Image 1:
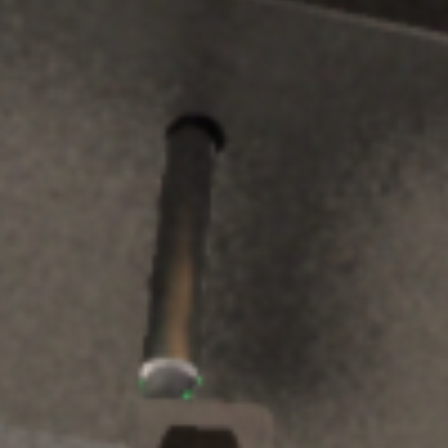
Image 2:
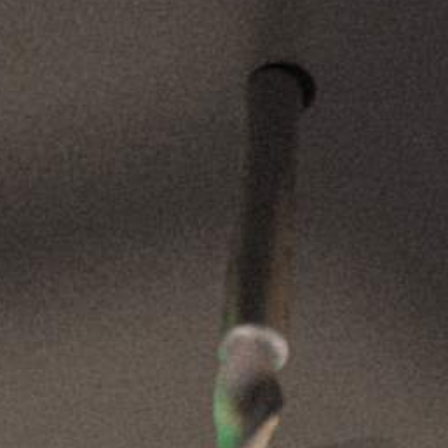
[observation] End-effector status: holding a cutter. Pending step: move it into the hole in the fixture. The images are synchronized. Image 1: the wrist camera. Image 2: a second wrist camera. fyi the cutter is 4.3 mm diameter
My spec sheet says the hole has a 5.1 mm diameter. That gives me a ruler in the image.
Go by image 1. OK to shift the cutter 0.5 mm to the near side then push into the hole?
Yes. It's already straight, so go ahead.
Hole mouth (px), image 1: (195, 138)
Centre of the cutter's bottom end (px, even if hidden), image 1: (190, 144)
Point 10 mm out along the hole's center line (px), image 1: (189, 213)
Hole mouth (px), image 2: (280, 90)
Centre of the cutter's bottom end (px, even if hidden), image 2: (273, 88)
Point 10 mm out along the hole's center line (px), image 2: (276, 175)
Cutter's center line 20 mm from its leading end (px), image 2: (259, 271)
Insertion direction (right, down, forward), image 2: [0.05, -0.59, 0.81]
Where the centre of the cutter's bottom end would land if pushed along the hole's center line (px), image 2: (273, 87)
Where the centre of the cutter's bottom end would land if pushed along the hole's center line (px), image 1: (190, 143)

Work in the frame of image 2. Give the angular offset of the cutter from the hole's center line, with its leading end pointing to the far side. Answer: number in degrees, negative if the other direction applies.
0
